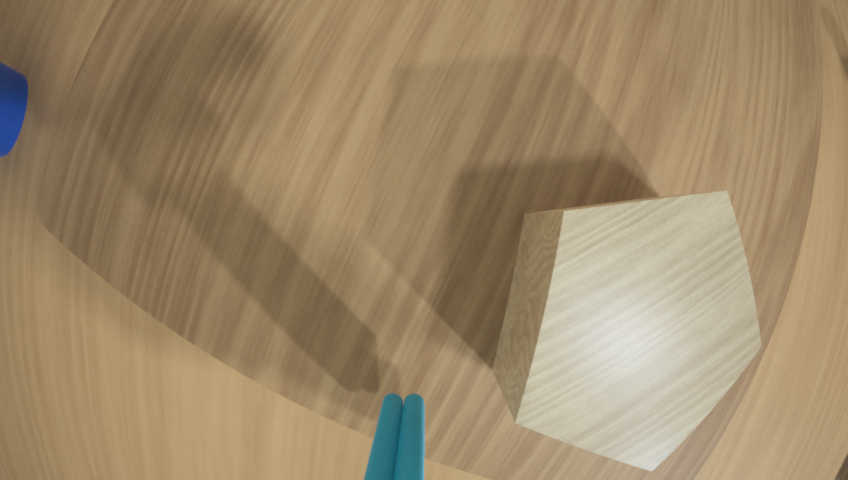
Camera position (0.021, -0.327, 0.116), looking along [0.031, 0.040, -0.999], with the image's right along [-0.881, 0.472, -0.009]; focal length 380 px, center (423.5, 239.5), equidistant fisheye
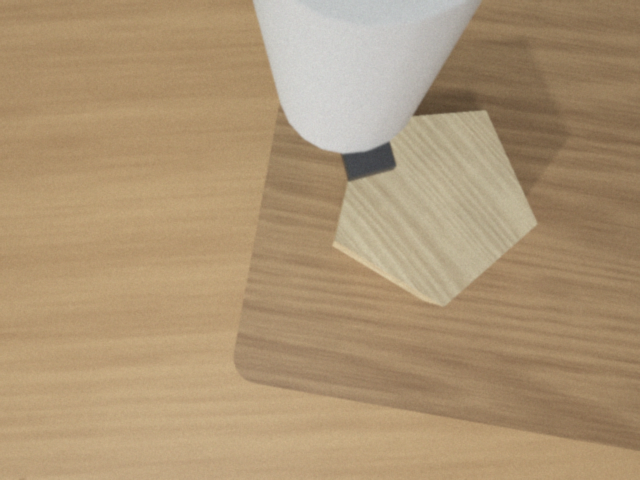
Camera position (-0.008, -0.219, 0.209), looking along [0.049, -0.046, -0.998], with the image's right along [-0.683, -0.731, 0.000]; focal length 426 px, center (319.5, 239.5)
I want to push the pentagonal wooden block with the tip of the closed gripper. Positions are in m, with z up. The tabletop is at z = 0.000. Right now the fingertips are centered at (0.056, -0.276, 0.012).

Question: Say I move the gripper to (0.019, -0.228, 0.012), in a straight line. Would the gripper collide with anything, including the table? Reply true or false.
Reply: false
